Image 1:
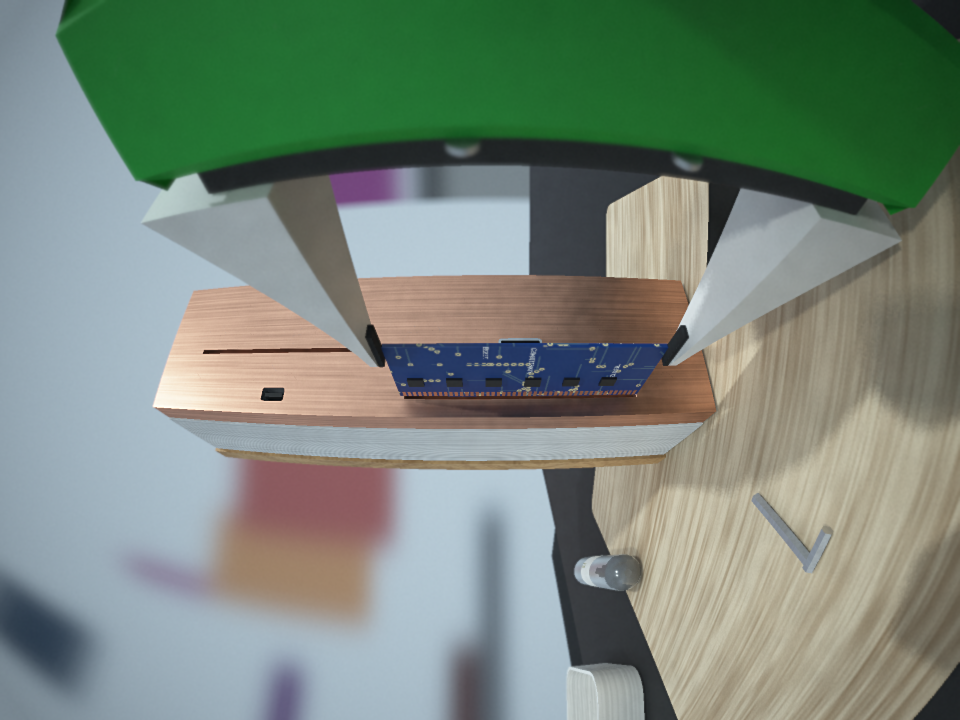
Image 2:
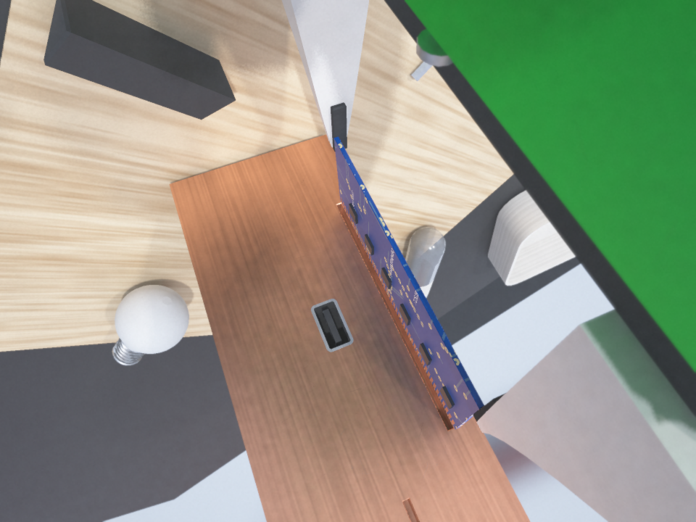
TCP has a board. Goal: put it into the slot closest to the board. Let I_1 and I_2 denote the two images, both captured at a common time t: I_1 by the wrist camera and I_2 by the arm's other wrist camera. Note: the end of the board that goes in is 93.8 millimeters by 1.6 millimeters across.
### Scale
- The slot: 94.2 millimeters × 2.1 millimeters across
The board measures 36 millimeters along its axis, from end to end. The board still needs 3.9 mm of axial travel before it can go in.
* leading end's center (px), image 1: [521, 394]
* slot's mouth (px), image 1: [523, 396]
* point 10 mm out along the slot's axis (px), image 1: [525, 385]
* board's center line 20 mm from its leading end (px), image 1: [525, 369]
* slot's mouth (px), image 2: [387, 302]
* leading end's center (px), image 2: [392, 299]
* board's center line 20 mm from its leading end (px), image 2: [395, 274]
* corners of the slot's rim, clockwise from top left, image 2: [338, 208], [343, 206], [450, 421], [444, 424]
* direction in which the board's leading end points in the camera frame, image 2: [0.04, 0.46, 0.89]
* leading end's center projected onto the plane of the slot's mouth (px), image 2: [391, 303]
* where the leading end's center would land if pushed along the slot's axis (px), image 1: [520, 398]
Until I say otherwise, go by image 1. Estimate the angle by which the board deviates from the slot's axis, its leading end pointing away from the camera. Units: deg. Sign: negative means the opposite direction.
-2
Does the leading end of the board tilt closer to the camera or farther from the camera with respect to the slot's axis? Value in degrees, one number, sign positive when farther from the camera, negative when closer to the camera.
-2
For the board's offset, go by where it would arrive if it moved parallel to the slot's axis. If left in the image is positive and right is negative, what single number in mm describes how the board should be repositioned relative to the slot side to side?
-0.8 mm
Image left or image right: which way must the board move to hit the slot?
Image right
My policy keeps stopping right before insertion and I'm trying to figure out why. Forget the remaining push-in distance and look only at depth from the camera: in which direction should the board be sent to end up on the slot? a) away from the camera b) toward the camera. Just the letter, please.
a
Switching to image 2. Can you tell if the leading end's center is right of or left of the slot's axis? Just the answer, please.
right
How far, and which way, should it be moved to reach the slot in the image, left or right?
1.4 mm left
